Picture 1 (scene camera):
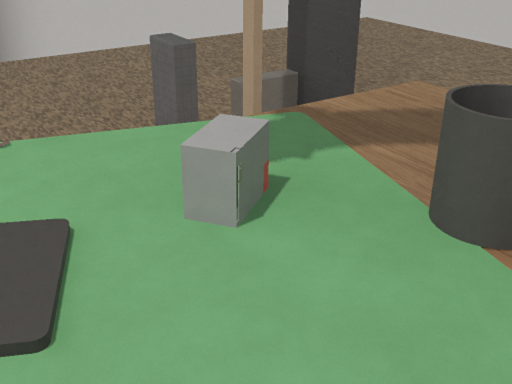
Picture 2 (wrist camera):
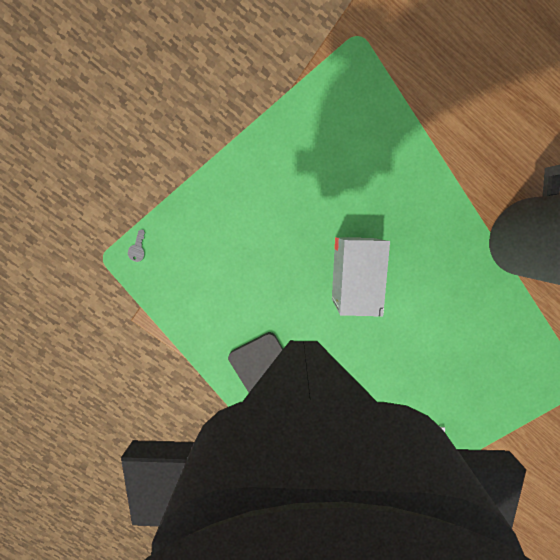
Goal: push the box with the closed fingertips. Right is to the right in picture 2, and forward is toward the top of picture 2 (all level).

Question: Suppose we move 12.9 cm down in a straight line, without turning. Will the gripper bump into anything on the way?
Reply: No.
